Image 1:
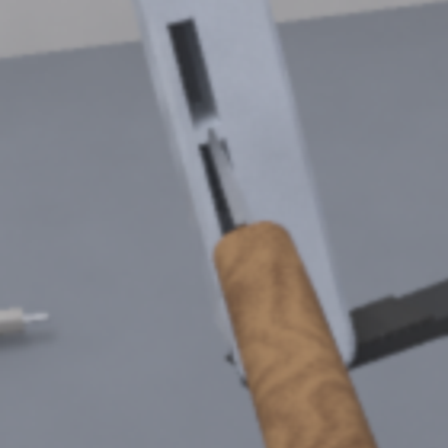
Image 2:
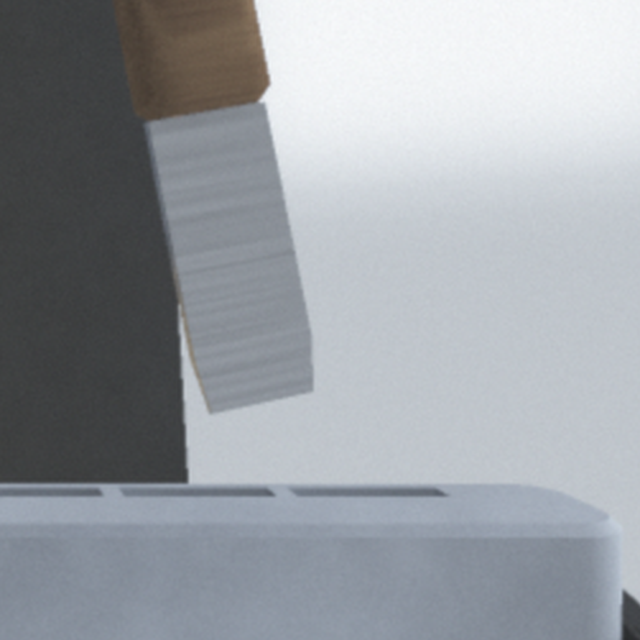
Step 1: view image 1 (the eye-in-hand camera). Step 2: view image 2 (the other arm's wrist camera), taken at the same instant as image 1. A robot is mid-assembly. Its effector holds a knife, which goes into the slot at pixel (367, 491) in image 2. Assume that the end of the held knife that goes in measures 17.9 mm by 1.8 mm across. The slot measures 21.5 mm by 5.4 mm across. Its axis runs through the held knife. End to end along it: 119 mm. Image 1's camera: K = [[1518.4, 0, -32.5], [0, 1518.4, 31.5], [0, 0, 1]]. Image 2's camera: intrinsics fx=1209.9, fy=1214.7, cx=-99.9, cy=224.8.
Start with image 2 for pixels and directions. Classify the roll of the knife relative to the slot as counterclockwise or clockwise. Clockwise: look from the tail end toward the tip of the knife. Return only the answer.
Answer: counterclockwise
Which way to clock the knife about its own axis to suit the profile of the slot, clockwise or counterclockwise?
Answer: clockwise
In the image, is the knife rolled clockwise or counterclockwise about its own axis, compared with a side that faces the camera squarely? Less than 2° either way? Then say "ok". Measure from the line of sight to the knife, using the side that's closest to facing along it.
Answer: counterclockwise
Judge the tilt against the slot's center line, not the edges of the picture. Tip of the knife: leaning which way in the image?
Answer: Right
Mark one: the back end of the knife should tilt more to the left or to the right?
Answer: right
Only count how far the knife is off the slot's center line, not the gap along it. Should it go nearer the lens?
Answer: No
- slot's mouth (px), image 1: (193,74)
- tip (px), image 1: (225,163)
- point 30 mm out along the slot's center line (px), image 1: (217,102)
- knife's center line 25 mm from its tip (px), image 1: (246,223)
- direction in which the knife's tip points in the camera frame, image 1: [0.02, -0.32, 0.95]
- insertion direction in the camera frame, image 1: [0.01, -0.13, 0.99]
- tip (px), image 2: (261,402)
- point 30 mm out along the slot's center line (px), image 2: (369,280)
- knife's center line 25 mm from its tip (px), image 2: (227,228)
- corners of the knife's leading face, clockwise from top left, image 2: (209,413), (310,391), (314,391), (211,414)
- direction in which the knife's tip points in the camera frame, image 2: [0.19, 0.98, -0.03]
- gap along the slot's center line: 12.8 mm
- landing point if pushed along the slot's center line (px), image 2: (261,492)
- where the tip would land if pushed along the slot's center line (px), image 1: (215,149)
